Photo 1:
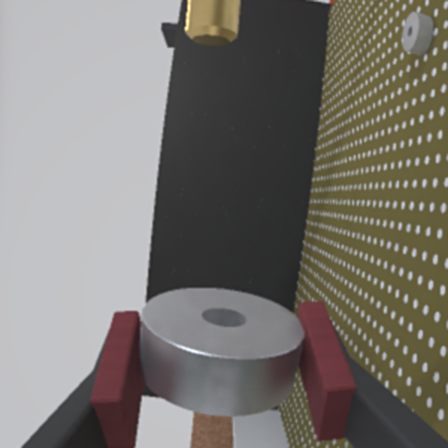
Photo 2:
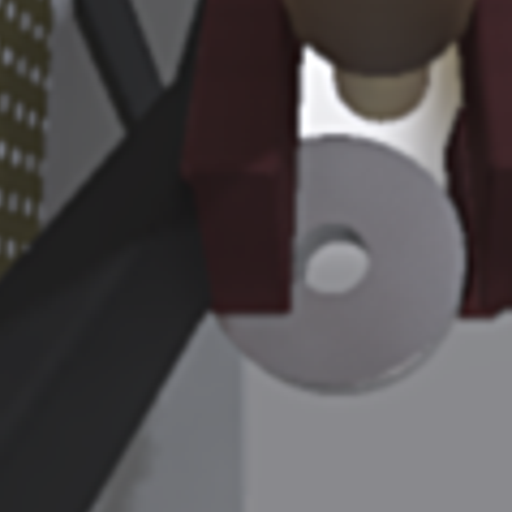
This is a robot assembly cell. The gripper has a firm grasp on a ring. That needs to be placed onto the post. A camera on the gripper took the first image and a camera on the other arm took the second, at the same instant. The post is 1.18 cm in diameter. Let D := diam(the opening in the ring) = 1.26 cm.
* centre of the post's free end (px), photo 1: (210, 40)
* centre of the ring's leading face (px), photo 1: (224, 317)
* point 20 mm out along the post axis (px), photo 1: (203, 123)
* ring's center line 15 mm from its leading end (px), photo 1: (217, 364)
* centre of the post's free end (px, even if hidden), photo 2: (381, 79)
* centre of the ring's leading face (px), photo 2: (331, 257)
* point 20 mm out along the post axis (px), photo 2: (382, 114)
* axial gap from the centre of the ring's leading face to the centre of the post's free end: 69.8 mm
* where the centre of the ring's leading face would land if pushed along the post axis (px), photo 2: (306, 198)
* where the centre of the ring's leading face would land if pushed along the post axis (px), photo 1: (246, 59)

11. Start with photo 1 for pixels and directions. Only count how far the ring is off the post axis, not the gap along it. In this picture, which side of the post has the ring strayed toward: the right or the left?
It has strayed toward the right.

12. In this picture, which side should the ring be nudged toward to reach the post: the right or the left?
It should be nudged toward the left.

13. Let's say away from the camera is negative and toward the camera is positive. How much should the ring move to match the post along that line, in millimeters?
+14.7 mm

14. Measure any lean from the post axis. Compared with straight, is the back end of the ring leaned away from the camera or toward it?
Away from the camera

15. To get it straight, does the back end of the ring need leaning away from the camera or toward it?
Toward the camera

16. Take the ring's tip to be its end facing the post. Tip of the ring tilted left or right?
Right

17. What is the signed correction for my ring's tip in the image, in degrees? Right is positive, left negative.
-3°
